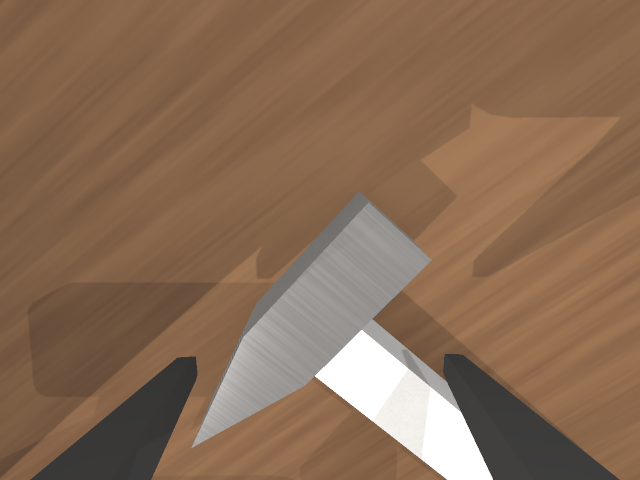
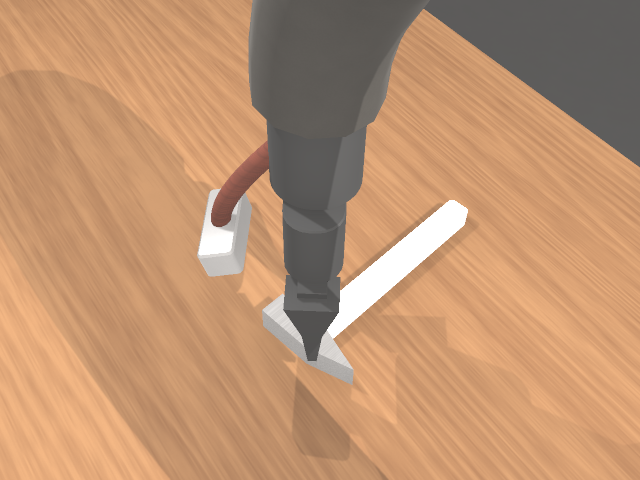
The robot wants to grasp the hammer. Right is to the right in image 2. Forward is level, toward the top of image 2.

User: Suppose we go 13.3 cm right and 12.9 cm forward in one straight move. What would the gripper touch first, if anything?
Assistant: Nothing
